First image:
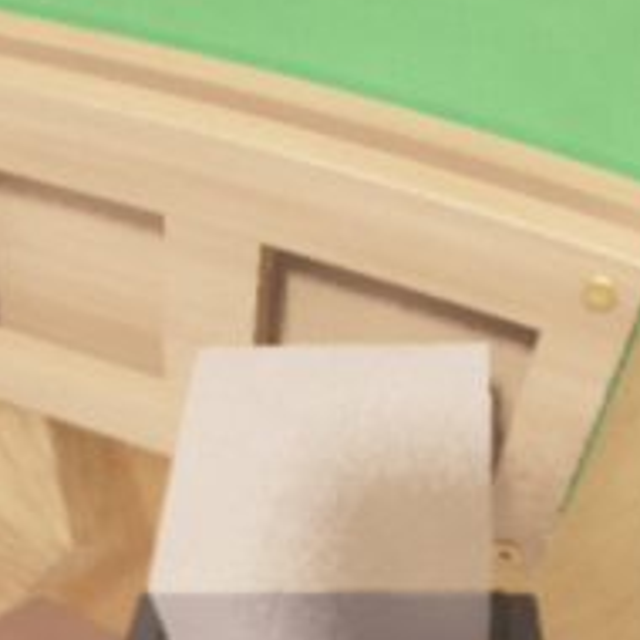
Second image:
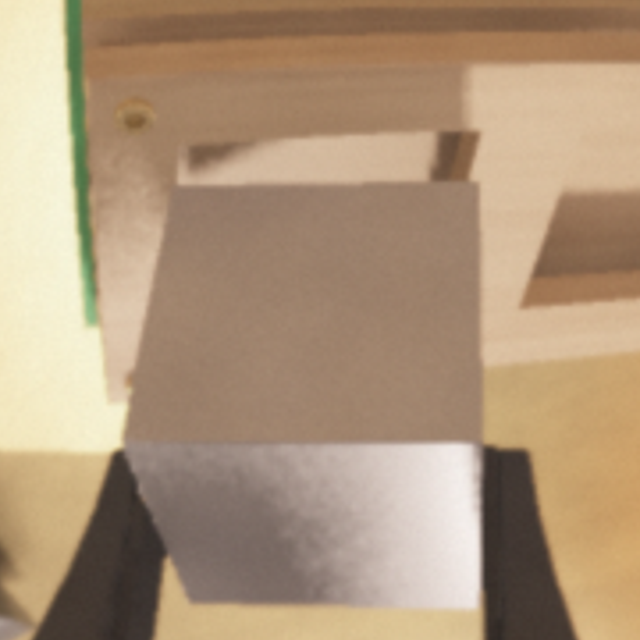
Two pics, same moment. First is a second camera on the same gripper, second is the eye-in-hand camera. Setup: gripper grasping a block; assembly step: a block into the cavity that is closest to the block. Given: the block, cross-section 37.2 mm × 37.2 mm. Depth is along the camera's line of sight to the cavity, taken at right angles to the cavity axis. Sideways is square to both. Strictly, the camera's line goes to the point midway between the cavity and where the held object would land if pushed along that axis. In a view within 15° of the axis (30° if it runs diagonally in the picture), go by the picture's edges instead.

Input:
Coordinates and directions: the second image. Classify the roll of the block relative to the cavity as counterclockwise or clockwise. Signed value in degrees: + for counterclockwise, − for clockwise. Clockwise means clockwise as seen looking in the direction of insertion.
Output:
10.9
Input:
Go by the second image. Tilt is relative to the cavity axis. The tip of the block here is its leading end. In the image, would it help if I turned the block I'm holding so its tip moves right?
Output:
No
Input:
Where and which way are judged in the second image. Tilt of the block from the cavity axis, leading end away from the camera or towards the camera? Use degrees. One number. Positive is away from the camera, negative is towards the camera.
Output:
4.8
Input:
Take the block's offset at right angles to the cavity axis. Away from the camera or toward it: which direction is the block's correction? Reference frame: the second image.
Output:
Away from the camera.
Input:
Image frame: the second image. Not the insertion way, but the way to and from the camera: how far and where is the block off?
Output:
1.7 mm too close to the camera
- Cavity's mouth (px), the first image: (379, 387)
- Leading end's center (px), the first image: (353, 440)
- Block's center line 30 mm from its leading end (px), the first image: (338, 623)
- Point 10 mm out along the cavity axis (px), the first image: (356, 435)
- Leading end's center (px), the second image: (336, 283)
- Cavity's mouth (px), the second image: (318, 240)
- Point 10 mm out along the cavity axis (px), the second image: (332, 296)
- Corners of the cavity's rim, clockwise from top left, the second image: (177, 146), (482, 129), (430, 317), (175, 341)
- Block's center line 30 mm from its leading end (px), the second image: (320, 477)
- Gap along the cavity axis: 9.4 mm
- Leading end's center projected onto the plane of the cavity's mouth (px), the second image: (323, 231)
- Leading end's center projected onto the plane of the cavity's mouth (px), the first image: (374, 395)
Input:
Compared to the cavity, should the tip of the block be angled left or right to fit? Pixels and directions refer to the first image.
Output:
Right.
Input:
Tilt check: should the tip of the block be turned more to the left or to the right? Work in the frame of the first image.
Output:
right
